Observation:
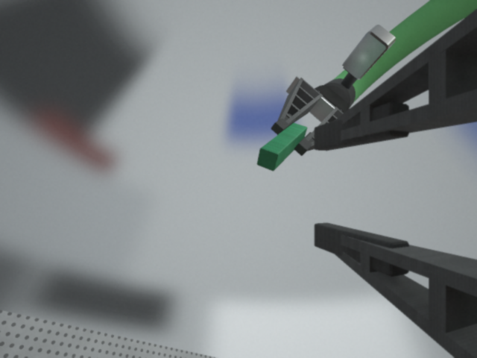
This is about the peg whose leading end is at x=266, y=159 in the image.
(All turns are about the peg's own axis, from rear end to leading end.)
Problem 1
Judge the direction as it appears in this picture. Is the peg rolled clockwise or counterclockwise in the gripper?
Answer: counterclockwise
